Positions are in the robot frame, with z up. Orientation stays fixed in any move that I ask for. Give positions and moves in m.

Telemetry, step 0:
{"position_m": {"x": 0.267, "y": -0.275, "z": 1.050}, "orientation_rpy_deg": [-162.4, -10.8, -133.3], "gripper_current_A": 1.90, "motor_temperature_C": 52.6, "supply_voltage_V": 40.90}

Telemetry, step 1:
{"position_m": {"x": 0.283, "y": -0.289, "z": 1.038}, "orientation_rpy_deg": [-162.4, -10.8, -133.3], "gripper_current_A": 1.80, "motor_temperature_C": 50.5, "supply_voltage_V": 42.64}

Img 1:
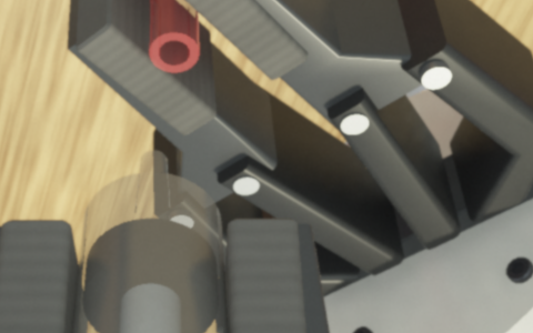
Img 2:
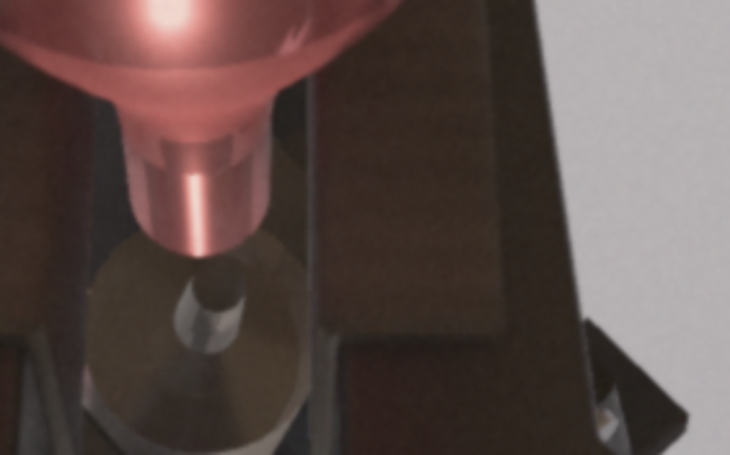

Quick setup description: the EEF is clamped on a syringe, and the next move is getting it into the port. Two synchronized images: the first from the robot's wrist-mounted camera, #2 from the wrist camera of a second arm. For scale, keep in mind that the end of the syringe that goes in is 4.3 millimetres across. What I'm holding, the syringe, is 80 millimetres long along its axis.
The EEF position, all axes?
{"x": 0.283, "y": -0.289, "z": 1.038}
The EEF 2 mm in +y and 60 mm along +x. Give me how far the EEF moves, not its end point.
{"x": 0.060, "y": 0.002, "z": 0.000}
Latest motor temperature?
50.5 C
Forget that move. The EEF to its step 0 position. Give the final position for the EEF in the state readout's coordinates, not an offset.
{"x": 0.267, "y": -0.275, "z": 1.050}
